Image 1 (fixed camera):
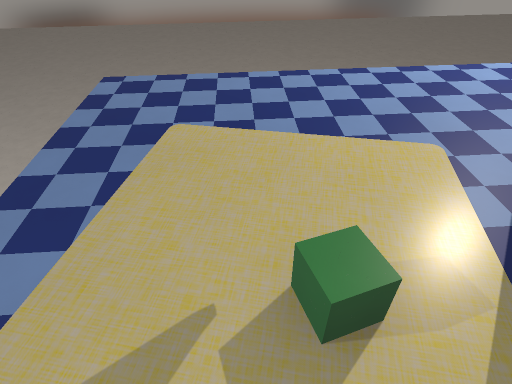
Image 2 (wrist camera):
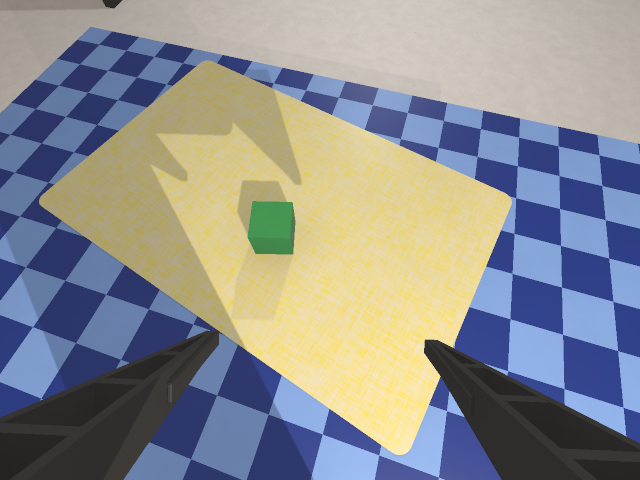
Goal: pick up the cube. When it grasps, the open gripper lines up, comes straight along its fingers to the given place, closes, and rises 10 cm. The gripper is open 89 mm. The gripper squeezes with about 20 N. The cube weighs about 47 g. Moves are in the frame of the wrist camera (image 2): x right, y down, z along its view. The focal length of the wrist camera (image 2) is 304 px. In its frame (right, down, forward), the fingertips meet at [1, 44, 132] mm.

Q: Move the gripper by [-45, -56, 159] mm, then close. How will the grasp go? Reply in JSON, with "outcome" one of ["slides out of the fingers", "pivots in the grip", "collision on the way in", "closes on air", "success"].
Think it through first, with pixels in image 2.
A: Open fingertips: [226, 226] and [319, 229]
Their height above the table: 19 mm
Way in: clear.
The fingers overlap it by 23 mm from their tips.
Width at the pads: 36 mm
Once gripped, the pads press on it head-on.
Weight: about 47 g
Center of mass: [273, 228]
The pads can hold that.
Answer: {"outcome": "success"}
